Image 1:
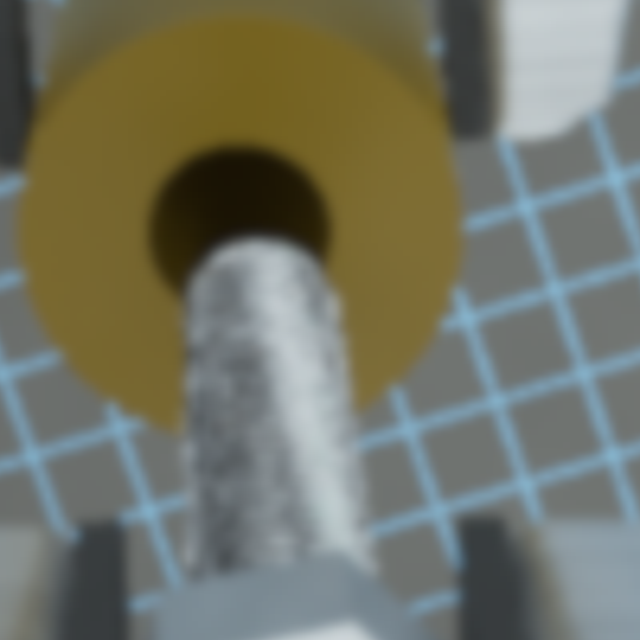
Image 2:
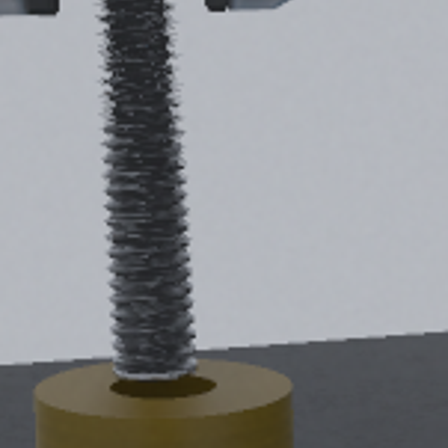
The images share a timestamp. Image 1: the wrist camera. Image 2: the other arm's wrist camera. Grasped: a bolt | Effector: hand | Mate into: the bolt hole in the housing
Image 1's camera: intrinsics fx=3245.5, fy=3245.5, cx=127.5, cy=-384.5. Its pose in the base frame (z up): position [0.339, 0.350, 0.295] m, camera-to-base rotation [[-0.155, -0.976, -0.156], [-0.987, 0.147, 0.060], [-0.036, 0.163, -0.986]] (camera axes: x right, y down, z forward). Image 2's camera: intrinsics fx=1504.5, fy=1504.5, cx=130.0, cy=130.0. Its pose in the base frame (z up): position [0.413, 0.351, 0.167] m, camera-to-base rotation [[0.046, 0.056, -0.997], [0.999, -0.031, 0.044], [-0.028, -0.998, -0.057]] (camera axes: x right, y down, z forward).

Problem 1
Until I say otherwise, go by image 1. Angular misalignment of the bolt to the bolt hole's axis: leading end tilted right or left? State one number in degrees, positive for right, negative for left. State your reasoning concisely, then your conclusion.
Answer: Leading end at [260, 313]
30 mm back along its center line: [280, 575]
If it were straight, that would be at [262, 581]
The difference has a component of 17.5 px right
At about 23.99 px/mm, that's 17.5 / 23.99 = 0.7 mm
Its rear end leans asin(0.7 / 30) = 1° that way, so its leading end points left
Answer: -1
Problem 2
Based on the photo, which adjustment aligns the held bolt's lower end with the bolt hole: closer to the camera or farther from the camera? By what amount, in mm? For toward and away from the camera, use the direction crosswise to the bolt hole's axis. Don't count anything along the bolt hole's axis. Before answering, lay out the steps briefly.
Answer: Image 1: leading end at [260, 313], bolt hole at [239, 232]
Image 2: leading end at [155, 372], bolt hole at [163, 386]
Let g be the gap along the axis, d the offset away from image 1's camera, and s the offset to the right in image 1
s ≈ 1.1 mm
In image 1 it looks 4.0 mm out along the axis: 0.34 g + 0.94 d - 0.01 s = 4.0
In image 2 it looks 1.2 mm out along the axis: 0.97 g + 0.23 d + 0.02 s = 1.2
Solving: g = 0.2 mm, d = 4.2 mm
Answer: closer, 4.2 mm
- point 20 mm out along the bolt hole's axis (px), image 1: [238, 388]
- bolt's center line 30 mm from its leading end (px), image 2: [137, 43]
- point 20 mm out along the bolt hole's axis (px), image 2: [157, 160]
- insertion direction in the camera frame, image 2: [0.03, 1.00, 0.06]
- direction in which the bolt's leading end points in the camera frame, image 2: [0.05, 1.00, 0.07]
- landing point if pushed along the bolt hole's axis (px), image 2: [155, 375]
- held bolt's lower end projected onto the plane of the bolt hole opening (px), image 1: [260, 312]
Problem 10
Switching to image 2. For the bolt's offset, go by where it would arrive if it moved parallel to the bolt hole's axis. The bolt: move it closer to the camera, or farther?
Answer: Closer
